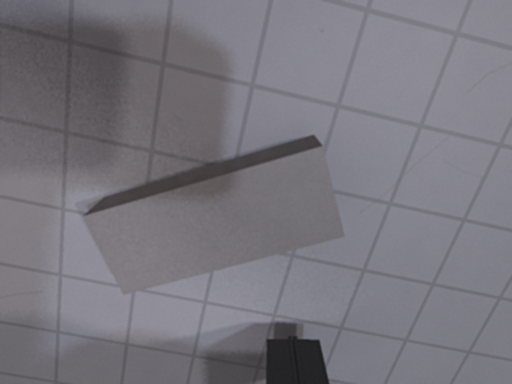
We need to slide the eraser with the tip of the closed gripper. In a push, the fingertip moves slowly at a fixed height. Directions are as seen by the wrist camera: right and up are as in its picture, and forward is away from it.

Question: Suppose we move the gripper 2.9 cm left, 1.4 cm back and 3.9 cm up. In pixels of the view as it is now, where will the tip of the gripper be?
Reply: (172, 226)

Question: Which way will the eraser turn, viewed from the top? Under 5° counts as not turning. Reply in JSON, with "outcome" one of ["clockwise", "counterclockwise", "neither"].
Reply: {"outcome": "clockwise"}
